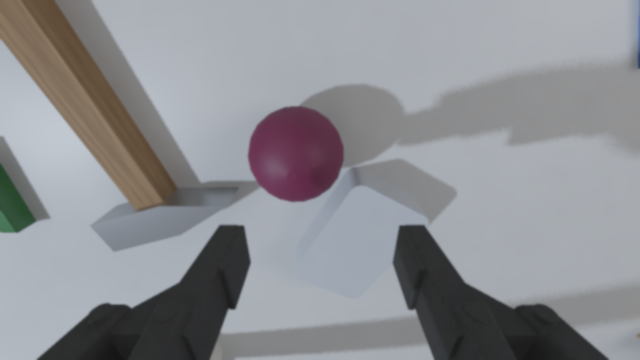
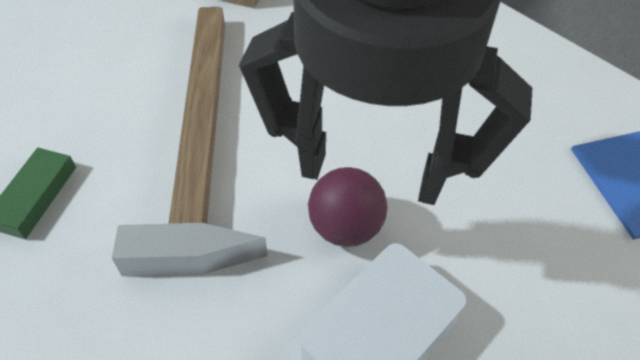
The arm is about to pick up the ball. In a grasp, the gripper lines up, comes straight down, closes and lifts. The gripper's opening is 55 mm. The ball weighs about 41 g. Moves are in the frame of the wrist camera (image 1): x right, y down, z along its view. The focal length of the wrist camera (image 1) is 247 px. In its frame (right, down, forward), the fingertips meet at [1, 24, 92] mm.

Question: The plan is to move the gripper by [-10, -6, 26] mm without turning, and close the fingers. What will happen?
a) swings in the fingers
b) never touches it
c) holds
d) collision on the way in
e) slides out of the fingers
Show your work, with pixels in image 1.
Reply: Open fingertips: [242, 218] and [357, 218]
Their height above the table: 54 mm
Way in: clear.
Between the pads: nothing. They close 6 mm short of it.
Answer: b

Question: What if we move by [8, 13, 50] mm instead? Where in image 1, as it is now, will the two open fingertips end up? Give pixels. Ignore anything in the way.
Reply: [287, 243] and [383, 243]

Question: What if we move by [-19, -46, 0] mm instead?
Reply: [197, 121] and [343, 120]
